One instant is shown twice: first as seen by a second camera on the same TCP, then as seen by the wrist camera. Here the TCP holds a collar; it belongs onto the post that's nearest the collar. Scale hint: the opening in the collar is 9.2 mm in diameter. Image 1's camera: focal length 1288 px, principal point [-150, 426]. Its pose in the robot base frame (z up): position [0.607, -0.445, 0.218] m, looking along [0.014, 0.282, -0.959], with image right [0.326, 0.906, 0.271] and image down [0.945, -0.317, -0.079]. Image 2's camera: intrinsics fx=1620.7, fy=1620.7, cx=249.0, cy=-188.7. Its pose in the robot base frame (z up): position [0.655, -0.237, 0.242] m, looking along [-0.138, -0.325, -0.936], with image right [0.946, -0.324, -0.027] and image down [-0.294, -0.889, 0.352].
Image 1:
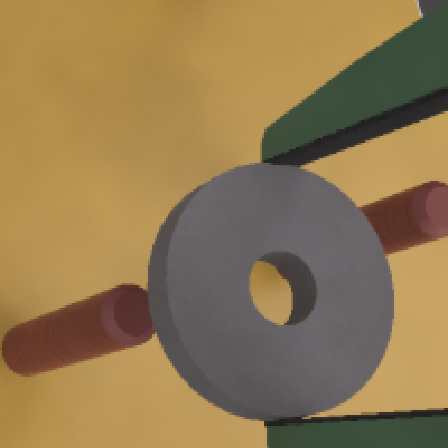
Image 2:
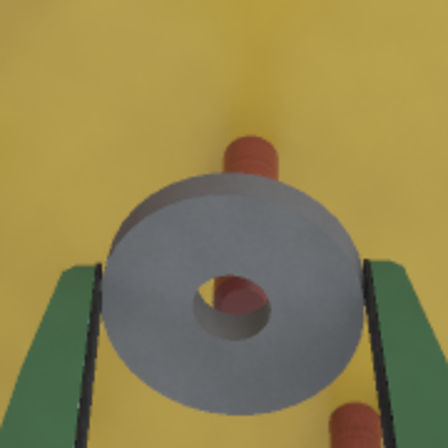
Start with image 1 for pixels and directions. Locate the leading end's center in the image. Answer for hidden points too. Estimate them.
[260, 297]
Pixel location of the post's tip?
[134, 313]
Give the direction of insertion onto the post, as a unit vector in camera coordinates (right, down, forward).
[-0.27, 0.08, 0.96]
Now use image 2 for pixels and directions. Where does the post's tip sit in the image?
[243, 308]
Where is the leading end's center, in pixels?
[234, 282]
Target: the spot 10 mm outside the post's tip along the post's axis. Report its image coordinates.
[241, 360]
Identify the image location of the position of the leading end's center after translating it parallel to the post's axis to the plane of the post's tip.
[237, 231]
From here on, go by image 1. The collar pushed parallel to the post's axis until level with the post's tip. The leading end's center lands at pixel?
[214, 310]
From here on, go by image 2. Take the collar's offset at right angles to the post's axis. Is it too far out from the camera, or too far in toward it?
Too far in toward the camera, 11.6 mm.
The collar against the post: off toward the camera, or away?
toward the camera
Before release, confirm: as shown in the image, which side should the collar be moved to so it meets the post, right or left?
Right
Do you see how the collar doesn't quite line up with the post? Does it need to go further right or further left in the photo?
It needs to go further right.
